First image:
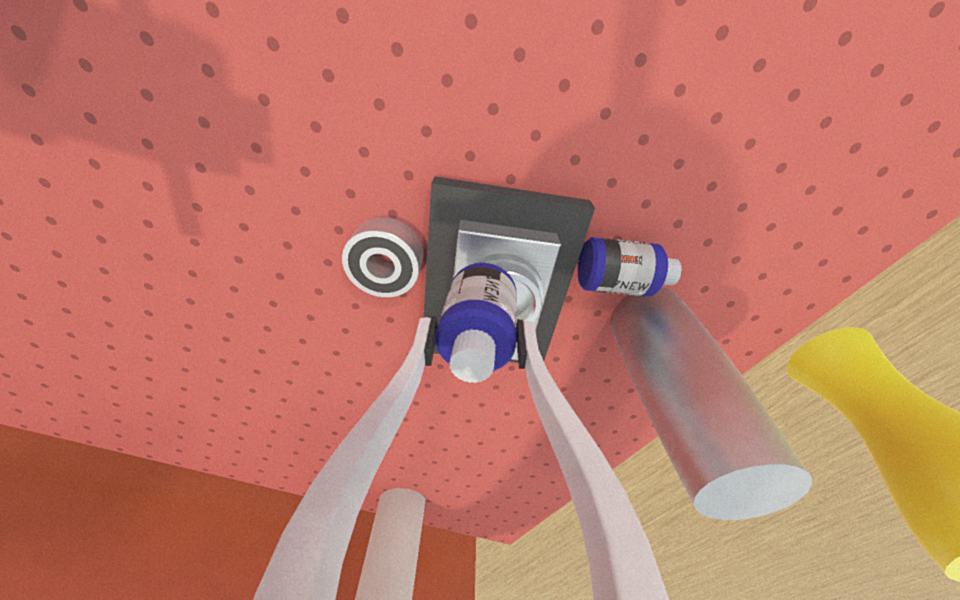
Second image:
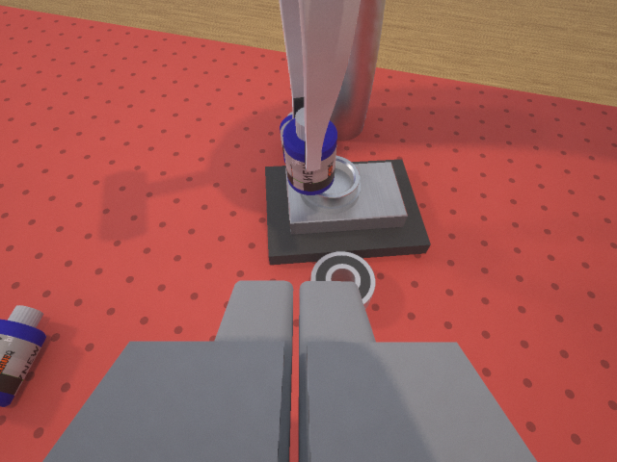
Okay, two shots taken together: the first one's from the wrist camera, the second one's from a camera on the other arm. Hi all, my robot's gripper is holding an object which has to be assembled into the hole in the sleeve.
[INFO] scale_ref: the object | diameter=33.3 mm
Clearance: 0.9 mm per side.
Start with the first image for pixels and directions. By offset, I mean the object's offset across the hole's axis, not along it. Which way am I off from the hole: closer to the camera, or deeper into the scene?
Closer to the camera.
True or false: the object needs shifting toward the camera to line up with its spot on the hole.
False
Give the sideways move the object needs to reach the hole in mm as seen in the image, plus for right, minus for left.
+10.0 mm
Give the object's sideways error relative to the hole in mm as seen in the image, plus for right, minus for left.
-10.0 mm
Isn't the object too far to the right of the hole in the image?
No
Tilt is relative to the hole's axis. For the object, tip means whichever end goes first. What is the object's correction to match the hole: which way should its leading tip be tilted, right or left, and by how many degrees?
Left, 4 degrees
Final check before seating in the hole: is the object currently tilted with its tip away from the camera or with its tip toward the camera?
It is tilted with its tip 3° away from the camera.
